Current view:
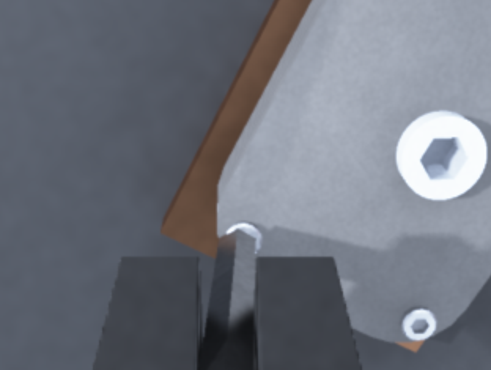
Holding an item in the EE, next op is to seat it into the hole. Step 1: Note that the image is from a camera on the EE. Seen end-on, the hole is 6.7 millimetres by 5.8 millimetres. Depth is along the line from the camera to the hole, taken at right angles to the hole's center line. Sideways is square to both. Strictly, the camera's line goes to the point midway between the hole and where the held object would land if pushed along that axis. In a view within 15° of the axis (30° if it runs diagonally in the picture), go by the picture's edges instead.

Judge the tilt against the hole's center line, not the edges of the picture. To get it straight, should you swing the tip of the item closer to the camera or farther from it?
closer
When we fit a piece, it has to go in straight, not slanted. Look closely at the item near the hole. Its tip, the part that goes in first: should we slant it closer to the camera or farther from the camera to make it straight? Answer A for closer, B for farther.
A
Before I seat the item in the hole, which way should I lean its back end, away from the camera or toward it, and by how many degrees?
Away from the camera, by 2 degrees.
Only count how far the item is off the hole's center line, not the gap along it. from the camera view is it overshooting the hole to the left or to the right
to the left
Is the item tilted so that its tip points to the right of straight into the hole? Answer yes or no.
yes
